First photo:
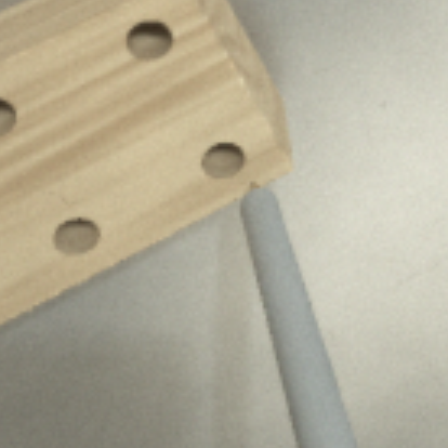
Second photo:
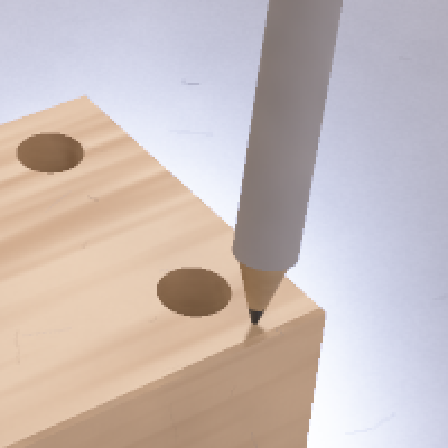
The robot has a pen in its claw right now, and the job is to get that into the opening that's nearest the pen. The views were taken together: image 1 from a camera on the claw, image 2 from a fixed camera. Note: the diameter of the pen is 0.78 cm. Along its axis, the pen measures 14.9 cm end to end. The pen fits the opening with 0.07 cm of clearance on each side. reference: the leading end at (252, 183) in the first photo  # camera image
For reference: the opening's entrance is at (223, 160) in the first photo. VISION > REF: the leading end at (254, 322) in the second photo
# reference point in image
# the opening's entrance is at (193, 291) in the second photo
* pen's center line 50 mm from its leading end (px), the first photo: (291, 321)
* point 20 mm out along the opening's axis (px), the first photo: (225, 220)
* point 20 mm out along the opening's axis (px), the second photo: (204, 159)
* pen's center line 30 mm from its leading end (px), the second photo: (290, 95)
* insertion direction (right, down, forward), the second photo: [0.00, 0.77, 0.64]
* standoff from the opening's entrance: 0.2 mm
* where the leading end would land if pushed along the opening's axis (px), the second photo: (254, 323)
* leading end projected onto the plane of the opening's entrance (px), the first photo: (252, 183)

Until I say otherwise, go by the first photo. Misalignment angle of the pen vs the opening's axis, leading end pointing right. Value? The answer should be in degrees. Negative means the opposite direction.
-5

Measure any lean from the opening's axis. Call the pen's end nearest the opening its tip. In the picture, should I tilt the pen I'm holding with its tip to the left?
No

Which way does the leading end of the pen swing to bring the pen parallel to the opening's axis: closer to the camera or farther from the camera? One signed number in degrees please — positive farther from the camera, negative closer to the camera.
-8

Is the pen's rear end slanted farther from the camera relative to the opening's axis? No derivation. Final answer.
no

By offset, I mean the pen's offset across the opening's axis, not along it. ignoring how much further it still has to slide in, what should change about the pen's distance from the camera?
make it closer

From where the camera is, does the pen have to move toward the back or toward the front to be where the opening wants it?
front
